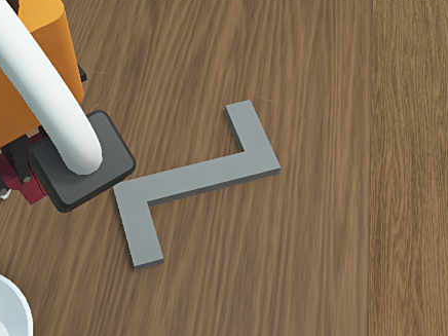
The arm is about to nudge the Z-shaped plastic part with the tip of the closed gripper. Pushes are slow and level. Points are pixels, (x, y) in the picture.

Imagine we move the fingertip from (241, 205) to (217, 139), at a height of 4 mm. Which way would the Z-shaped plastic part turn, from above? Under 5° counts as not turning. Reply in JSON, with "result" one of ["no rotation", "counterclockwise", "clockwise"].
{"result": "counterclockwise"}
